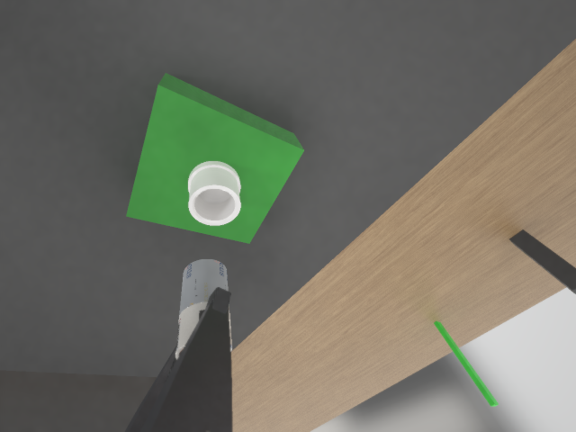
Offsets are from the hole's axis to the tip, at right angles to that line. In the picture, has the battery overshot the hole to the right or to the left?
It has overshot to the left.
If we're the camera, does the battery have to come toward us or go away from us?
toward us
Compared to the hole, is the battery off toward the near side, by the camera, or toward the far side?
Toward the far side, 18.9 mm.
